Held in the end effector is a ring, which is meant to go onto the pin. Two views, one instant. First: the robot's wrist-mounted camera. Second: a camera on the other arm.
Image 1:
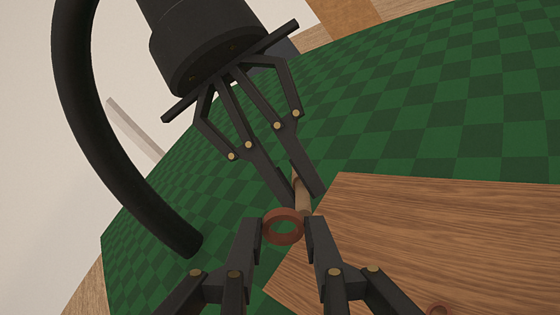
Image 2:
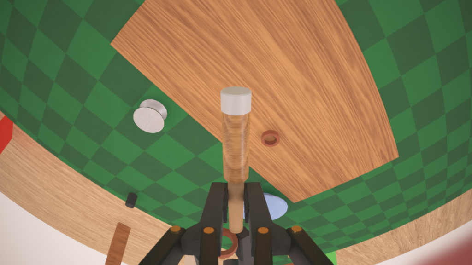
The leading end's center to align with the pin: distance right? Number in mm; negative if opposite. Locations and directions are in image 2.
10.4
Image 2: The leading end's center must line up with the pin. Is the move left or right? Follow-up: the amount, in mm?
10.4 mm right
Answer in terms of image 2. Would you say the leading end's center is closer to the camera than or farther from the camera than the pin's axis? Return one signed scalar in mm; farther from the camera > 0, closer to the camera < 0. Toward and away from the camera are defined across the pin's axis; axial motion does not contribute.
-6.1
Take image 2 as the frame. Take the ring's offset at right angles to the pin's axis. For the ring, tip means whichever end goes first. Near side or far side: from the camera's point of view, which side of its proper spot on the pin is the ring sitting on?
Near side
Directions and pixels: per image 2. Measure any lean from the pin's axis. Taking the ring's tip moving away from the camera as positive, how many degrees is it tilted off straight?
-11°
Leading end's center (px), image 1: (282, 223)
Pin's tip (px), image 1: (303, 216)
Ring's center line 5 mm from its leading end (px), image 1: (283, 229)
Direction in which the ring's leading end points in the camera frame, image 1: [-0.02, -0.46, 0.89]
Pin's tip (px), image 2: (236, 228)
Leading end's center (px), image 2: (222, 241)
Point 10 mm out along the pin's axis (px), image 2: (236, 236)
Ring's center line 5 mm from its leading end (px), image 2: (222, 243)
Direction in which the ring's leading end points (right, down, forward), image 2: [0.05, -0.78, -0.62]
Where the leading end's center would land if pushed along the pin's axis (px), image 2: (221, 235)
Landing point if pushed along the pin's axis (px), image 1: (283, 216)
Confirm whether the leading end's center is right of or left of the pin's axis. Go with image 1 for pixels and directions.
Left
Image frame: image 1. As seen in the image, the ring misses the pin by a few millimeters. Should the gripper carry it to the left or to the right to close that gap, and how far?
To the right, 12.1 mm
